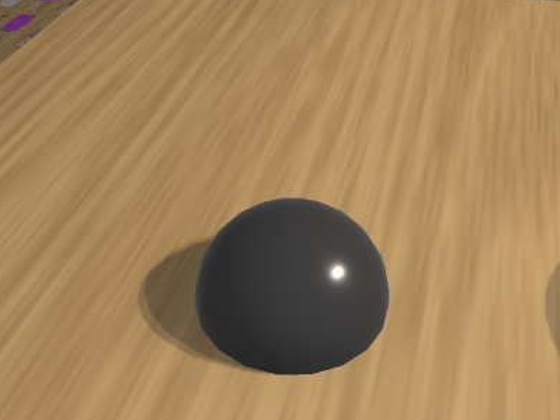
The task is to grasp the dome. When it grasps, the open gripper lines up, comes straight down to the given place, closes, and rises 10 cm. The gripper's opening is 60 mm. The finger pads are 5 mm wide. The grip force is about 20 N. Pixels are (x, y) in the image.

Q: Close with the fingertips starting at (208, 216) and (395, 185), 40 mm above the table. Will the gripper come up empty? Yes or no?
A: Yes
